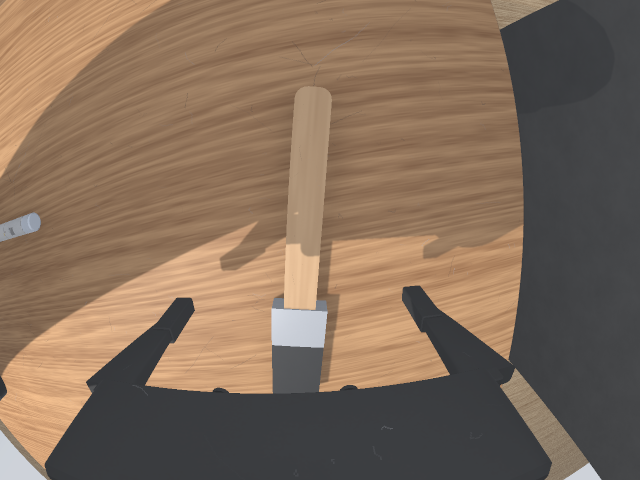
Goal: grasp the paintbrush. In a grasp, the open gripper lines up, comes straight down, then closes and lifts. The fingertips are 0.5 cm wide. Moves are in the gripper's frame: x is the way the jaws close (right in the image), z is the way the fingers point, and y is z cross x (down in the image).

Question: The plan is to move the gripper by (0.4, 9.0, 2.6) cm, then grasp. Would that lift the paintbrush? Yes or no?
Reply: No

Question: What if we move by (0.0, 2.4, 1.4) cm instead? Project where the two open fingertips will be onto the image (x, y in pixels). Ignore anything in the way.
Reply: (210, 329) and (392, 320)
